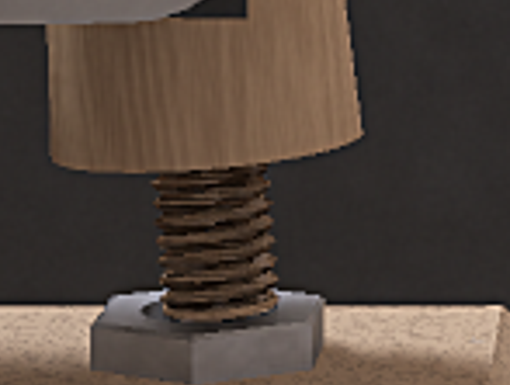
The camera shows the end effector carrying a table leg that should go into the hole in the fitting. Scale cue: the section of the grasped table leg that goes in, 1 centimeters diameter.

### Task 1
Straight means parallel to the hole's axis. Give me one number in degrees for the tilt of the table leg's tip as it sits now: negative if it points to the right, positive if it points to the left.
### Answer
-4°
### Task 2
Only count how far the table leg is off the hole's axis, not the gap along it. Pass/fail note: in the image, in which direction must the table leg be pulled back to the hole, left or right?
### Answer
Left
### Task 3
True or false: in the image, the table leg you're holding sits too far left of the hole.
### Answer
False
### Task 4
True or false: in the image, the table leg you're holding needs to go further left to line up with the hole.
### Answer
True
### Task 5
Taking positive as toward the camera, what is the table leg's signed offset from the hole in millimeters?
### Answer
+2 mm
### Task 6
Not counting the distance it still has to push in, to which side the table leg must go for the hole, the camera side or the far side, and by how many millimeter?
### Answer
To the far side, 2 mm.
